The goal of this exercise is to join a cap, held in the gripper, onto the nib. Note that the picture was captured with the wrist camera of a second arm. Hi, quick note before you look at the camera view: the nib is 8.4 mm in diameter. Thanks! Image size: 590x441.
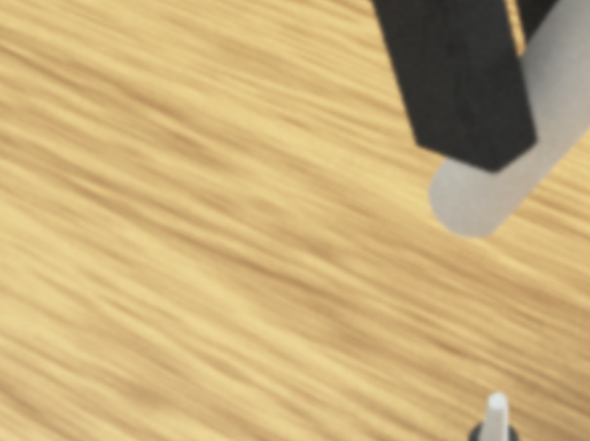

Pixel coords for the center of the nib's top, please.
(497, 400)

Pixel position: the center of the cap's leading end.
(467, 200)

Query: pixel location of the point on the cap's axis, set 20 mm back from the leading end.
(526, 127)

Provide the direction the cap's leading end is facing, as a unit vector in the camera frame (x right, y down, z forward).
[-0.31, 0.25, 0.92]

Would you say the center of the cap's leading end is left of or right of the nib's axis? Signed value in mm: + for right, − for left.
-6

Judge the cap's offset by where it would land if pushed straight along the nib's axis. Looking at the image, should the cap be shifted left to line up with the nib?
No

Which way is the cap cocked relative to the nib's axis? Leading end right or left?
left

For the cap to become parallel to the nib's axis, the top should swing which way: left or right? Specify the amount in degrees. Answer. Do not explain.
19° left

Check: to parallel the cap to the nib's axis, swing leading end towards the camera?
yes

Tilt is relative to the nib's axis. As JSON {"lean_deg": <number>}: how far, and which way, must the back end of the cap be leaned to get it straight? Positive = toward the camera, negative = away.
{"lean_deg": -16}

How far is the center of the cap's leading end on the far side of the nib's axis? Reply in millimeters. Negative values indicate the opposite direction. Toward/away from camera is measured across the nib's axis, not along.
18
